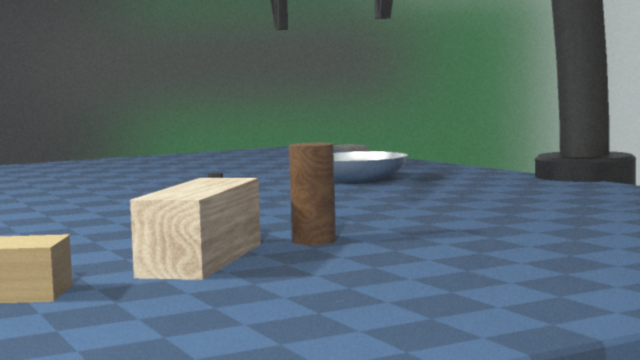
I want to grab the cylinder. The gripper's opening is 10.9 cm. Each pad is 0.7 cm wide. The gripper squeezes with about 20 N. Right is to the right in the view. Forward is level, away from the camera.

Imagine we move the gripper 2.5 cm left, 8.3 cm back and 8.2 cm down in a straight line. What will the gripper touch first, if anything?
Nothing
